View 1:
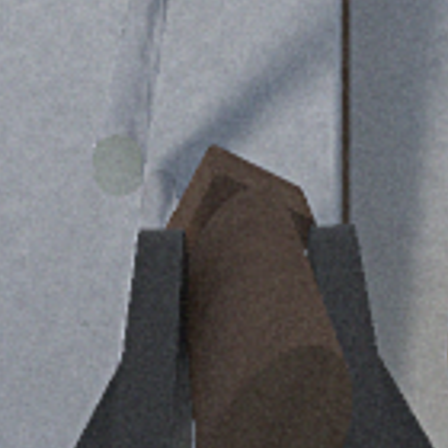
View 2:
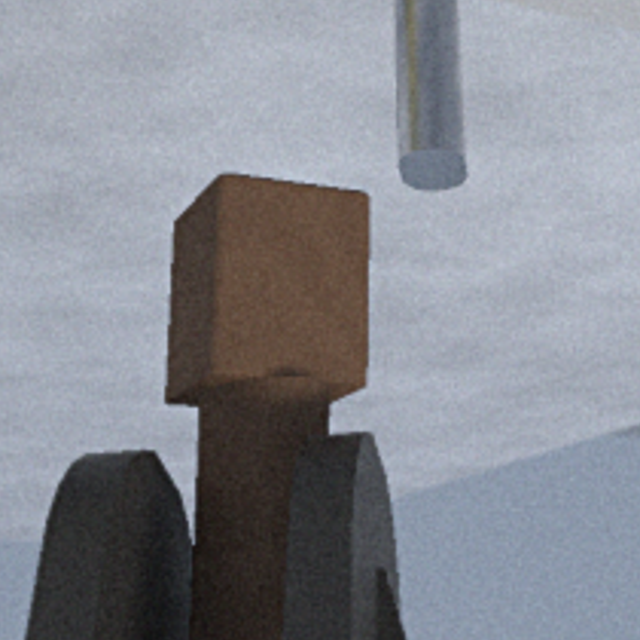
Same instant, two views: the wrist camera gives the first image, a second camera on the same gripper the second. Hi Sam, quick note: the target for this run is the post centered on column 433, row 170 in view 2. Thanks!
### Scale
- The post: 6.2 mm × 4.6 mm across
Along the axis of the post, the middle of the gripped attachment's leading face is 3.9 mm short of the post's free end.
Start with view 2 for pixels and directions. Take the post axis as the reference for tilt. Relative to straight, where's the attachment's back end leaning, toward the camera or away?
It's leaning away from the camera.

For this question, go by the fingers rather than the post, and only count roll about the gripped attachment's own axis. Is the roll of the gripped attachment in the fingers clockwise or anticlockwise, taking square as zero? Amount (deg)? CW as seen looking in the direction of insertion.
clockwise, 29.3°

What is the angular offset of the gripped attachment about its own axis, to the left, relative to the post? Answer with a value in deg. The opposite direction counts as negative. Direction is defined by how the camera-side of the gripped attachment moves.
-29.5

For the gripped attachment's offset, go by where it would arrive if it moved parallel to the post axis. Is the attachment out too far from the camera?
No

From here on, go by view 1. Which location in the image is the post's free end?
(118, 165)

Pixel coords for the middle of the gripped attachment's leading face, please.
(229, 219)

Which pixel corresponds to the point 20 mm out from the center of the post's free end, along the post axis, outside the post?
(101, 255)

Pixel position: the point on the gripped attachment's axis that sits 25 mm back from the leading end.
(245, 300)

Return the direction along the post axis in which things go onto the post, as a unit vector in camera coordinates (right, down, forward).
[-0.01, -0.32, 0.95]

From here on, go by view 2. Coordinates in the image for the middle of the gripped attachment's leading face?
(270, 205)

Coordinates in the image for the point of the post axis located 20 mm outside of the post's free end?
(444, 449)

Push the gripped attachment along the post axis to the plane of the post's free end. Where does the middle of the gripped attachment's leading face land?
(270, 153)

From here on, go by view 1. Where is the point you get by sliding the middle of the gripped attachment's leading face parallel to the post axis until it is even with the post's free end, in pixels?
(229, 203)

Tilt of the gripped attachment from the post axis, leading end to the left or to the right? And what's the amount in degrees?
left, 2.1°

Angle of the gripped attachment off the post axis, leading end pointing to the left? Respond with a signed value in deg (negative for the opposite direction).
2.1
